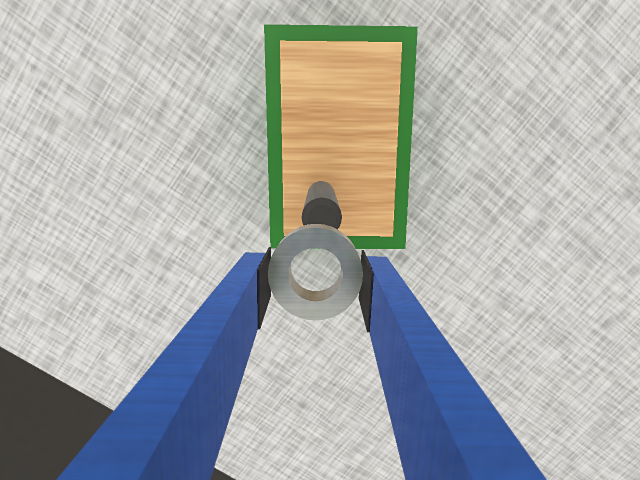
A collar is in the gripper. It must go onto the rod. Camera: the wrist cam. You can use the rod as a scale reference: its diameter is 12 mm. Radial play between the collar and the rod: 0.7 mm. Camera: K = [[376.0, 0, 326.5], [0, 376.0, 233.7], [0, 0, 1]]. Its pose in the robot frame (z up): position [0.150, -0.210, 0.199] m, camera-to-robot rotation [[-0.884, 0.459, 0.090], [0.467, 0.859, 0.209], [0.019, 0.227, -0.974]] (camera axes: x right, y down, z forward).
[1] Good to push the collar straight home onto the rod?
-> No. Swing the collar's back end 5° down in the image, pivoting on its leading end. Move the collar 1.6 mm right and 10.6 mm up in the image. Then slide it straight on.

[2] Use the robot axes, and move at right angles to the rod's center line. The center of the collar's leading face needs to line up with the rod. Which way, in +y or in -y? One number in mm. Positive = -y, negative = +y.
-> 8.6

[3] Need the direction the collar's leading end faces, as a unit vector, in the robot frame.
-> [0.04, 0.08, -1.00]

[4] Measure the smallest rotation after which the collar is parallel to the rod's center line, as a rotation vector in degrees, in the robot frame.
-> [-5, 2, 0]

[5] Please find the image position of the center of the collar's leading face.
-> (316, 266)

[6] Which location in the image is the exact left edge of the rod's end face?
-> (307, 218)

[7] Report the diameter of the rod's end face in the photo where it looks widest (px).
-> 28 px

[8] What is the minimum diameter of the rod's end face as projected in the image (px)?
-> 27 px

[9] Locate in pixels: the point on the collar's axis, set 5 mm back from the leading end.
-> (315, 271)

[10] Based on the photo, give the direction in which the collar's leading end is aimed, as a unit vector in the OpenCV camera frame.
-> [-0.01, -0.14, 0.99]

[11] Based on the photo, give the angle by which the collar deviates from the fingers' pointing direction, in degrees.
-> 5°

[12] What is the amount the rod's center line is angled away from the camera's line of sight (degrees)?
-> 11°

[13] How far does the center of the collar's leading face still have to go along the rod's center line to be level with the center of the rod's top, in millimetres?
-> Can't tell exactly when looking along the axis: about 6 to 18 mm. A look from the side would settle it.

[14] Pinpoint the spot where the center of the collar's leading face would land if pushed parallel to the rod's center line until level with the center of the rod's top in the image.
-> (316, 253)

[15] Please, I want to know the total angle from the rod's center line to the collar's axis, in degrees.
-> 5°

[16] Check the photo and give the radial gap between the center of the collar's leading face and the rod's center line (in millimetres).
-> 10.7 mm
